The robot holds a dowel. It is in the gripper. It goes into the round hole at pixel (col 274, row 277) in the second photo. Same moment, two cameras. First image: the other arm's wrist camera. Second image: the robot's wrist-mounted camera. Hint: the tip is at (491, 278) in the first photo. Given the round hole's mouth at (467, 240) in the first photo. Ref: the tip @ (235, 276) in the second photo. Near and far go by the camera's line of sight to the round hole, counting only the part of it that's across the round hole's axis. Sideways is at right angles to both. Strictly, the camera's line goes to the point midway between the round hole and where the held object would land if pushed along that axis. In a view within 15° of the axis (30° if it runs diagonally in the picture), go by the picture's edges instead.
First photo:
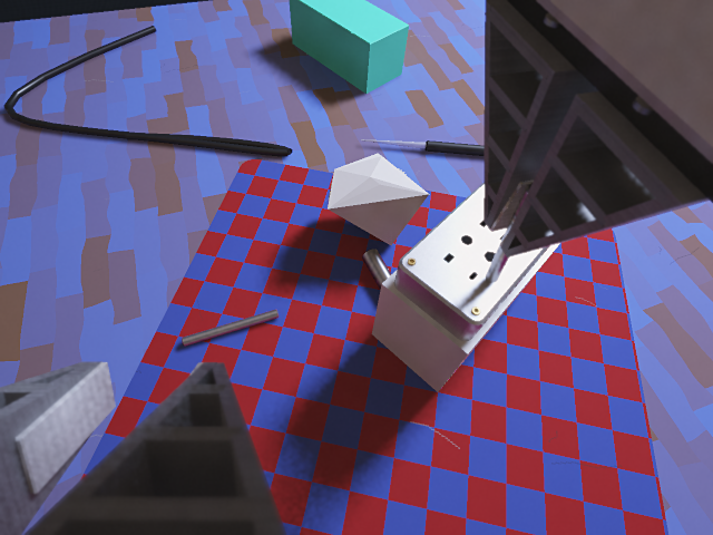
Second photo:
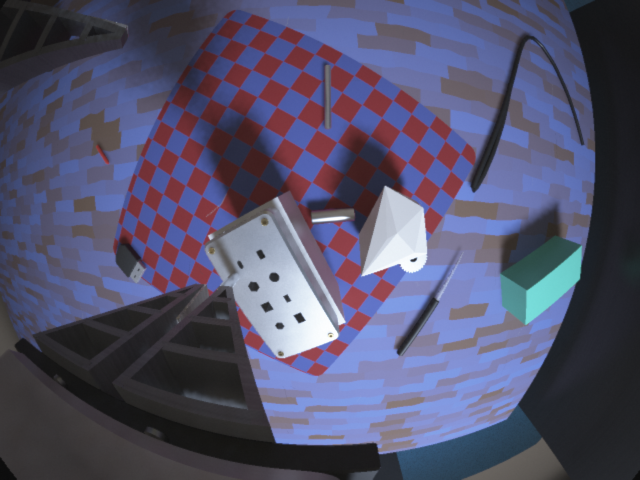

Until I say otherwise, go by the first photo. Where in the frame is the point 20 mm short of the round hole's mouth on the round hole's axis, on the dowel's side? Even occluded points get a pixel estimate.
(479, 213)
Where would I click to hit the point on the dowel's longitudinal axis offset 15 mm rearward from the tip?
(500, 259)
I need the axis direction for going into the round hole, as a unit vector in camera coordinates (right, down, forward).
[-0.05, 0.54, 0.84]
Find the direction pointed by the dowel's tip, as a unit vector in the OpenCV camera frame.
[0.03, 0.53, 0.85]
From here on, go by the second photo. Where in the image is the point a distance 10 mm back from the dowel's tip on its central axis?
(229, 282)
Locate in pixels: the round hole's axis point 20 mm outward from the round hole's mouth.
(267, 293)
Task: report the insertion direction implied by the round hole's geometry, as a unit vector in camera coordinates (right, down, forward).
[-0.03, -0.23, 0.97]
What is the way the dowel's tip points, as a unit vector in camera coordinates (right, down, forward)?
[-0.05, -0.15, 0.99]
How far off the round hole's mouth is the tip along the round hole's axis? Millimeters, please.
0.3 mm
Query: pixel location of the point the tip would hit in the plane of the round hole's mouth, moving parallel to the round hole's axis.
(235, 276)
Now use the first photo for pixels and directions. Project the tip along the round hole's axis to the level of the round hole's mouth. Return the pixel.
(491, 278)
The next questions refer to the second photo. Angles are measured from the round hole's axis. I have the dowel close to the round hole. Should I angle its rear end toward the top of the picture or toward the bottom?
Bottom
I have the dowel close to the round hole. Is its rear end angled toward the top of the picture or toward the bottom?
Top
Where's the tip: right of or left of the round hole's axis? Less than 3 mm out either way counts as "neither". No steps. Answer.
Left
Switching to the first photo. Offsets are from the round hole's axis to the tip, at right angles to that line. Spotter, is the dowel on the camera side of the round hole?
Yes
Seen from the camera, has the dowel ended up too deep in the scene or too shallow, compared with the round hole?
Too shallow
